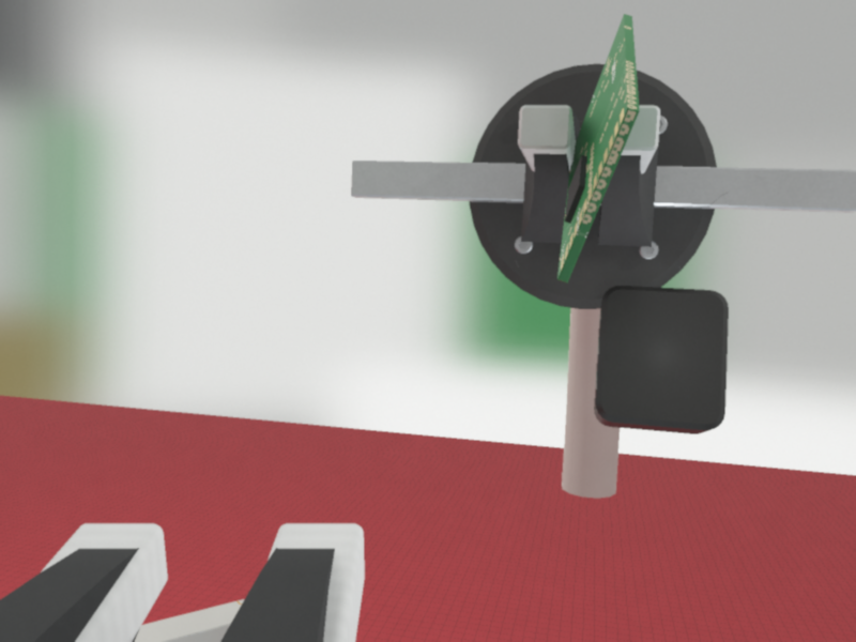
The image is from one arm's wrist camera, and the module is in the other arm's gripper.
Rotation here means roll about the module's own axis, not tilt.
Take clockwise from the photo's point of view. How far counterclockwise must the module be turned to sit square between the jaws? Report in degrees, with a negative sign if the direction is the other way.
17
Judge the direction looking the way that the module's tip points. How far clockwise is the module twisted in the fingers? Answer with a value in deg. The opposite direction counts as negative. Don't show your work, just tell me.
-17
